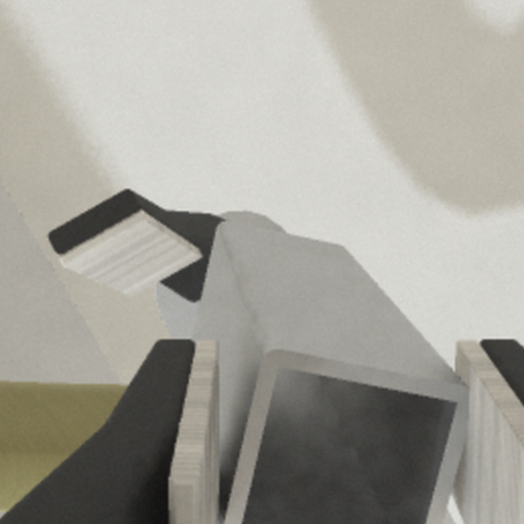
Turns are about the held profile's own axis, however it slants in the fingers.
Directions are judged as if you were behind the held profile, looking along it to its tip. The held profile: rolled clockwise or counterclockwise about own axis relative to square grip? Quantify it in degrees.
13° clockwise
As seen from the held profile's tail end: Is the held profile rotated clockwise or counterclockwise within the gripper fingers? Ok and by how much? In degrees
13° clockwise
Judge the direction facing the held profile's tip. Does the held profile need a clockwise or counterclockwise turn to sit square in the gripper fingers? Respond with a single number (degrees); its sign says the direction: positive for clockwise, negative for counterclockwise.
13
